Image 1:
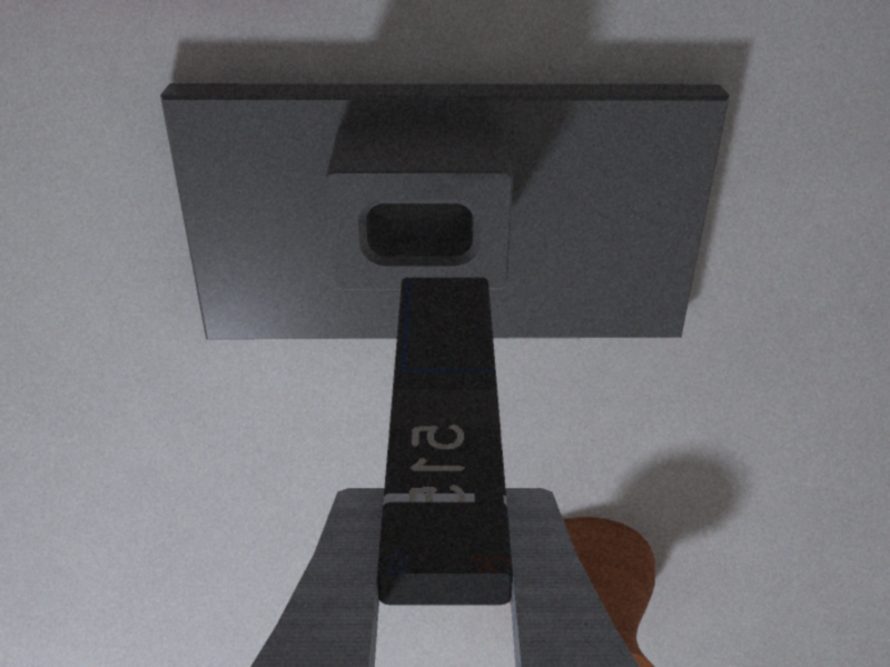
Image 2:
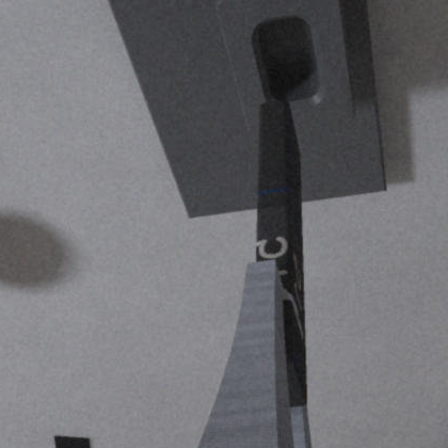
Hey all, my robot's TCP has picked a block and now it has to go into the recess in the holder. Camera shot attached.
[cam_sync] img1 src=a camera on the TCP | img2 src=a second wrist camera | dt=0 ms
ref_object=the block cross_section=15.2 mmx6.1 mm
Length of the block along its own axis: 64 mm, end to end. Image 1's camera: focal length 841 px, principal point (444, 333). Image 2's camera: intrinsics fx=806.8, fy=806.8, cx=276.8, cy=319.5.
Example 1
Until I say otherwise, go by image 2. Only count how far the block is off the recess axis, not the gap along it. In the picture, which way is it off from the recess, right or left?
left
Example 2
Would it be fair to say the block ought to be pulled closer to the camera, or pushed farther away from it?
pulled
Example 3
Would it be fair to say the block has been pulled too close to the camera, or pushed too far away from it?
pushed
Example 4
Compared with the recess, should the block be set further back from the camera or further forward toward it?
Further forward
